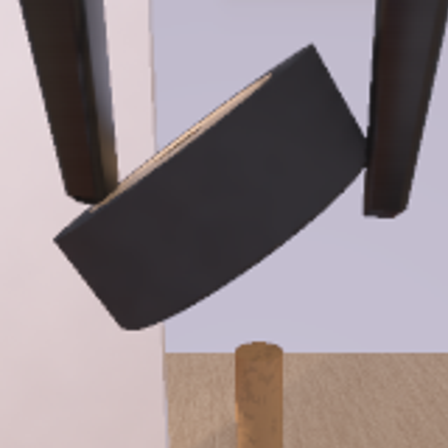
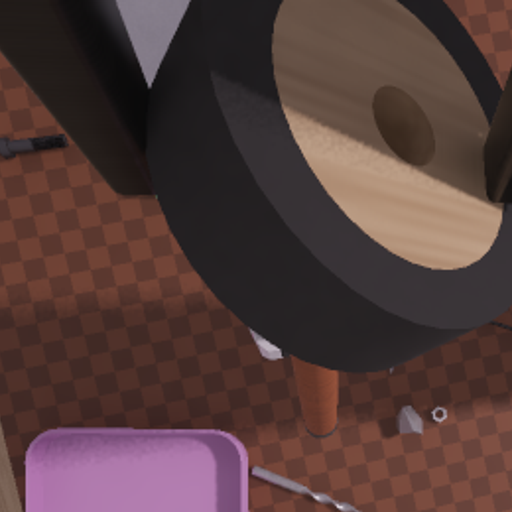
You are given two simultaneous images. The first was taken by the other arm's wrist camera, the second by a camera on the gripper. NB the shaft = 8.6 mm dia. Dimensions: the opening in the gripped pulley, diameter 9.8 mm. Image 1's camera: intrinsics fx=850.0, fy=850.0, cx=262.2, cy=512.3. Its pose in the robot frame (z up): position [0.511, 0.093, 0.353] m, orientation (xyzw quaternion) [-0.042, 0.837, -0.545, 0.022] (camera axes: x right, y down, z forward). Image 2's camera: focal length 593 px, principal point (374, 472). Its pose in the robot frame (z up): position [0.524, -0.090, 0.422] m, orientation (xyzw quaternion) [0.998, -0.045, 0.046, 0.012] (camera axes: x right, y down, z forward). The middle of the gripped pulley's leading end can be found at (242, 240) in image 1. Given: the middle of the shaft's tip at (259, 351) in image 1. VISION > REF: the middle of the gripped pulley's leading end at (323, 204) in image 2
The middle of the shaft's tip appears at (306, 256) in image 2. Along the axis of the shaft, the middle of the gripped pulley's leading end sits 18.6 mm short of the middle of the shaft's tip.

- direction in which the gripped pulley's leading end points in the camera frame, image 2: [-0.61, 0.17, 0.77]
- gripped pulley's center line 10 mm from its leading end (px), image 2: (365, 163)

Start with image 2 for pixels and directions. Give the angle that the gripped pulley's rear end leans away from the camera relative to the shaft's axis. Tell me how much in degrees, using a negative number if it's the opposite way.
1
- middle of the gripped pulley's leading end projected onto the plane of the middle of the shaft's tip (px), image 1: (243, 345)
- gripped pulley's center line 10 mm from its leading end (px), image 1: (207, 187)

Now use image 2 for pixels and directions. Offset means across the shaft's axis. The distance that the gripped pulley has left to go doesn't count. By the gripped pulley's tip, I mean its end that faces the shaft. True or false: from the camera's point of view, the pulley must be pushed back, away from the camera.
True

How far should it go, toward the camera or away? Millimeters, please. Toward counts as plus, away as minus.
-2.4 mm
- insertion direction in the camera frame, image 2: [-0.07, 0.15, 0.99]

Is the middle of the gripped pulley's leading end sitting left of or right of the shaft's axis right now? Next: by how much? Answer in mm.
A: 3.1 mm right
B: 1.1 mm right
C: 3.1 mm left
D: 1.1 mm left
A

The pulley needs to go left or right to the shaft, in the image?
Left
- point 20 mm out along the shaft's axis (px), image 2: (300, 182)
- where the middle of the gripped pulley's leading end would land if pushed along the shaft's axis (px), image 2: (325, 268)

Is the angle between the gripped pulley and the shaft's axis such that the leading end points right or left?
left

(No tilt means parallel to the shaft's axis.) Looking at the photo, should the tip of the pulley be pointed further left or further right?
It should be pointed further right.
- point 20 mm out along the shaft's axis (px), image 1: (258, 236)

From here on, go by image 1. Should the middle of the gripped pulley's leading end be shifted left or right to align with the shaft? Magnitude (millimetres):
2.7 mm right

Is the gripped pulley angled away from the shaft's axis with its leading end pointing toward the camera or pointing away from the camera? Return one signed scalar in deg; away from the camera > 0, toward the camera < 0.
-5
